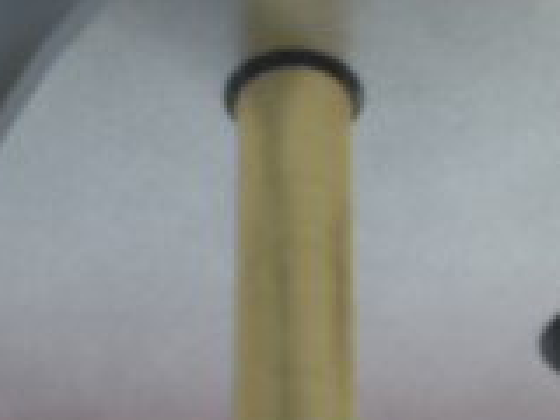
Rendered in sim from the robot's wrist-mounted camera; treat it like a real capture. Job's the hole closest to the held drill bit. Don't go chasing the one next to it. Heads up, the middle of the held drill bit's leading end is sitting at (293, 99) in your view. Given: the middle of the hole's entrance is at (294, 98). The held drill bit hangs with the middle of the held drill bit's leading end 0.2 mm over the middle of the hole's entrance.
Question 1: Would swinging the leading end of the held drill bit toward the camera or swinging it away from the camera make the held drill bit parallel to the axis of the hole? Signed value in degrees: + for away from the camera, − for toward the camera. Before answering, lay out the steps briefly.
If it were straight, the held drill bit would be seen about 47° from end-on
It's seen about 47° from end-on
Its tail end leans 47 - 47 = 0°
Answer: 0
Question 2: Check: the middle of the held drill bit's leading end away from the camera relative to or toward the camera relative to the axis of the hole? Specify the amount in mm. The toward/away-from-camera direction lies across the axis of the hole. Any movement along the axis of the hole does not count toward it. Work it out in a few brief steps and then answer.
Leading end at (293, 99), hole at (294, 98)
Gap along the axis ≈ 0.2 mm
Pushed straight in, it lands at (293, 98)
Its miss has a component of 0.4 px toward the camera
Scale that way ≈ 7.57 px/mm
Offset = 0.4 / 7.57 = 0.1 mm
Answer: Toward, 0.1 mm
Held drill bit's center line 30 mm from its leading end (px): (293, 366)
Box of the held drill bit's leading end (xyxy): [248, 67, 339, 130]
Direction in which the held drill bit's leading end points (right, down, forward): [0.00, -0.85, 0.52]
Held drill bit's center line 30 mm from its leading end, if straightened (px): (293, 366)
